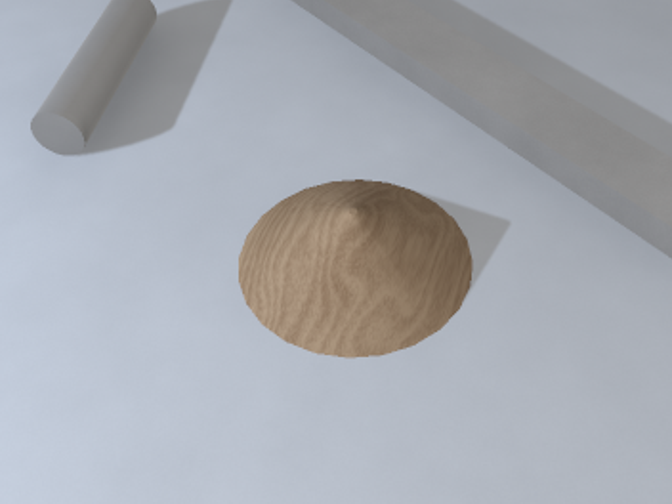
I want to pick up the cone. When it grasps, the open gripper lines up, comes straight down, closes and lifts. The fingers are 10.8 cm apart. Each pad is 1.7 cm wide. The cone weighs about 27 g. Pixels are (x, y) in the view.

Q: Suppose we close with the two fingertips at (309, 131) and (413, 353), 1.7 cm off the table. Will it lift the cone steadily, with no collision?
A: No
